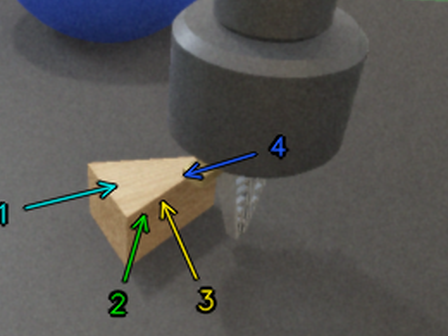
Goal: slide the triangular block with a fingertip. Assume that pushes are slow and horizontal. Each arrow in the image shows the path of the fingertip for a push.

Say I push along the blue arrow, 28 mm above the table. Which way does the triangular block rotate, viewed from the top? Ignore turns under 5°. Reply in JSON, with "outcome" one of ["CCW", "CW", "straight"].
{"outcome": "straight"}
